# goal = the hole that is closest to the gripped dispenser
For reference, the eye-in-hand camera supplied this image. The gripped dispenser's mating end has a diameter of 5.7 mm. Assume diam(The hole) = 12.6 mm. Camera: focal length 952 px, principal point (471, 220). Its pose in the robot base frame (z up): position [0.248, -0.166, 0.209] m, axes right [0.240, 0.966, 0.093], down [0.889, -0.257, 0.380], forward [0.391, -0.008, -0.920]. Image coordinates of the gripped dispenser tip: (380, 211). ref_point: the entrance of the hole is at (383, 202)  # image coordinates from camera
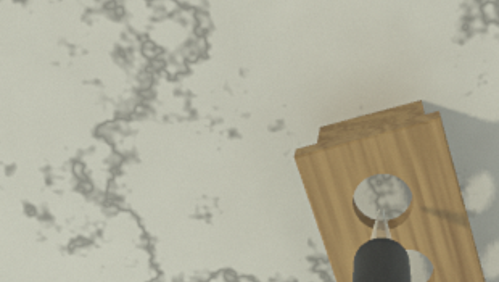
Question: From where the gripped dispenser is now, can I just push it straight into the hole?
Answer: Yes. It's lined up and straight, so push it straight in.
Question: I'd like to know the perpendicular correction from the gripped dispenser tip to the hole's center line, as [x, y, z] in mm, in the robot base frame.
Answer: [1.5, 0.1, 0.0]
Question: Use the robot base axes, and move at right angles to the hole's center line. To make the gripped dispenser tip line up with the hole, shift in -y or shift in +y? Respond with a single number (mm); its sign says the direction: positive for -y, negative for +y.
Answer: 0
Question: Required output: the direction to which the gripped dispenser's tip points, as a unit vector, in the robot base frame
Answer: [0.01, 0.00, -1.00]
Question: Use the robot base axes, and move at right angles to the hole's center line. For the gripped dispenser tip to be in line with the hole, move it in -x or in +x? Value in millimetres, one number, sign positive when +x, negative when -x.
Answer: 1
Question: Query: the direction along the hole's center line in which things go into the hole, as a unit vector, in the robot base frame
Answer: [0.00, 0.00, -1.00]
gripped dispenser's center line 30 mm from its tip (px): (381, 274)
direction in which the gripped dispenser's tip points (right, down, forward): [-0.09, -0.37, 0.92]
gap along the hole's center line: 8 mm
